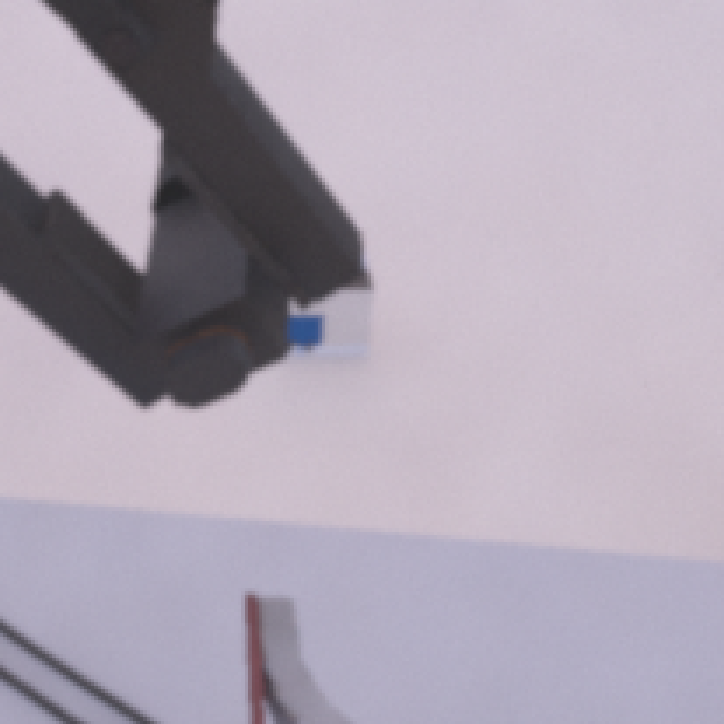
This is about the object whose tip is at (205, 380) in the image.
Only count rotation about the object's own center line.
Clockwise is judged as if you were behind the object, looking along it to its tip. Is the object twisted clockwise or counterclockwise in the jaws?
counterclockwise
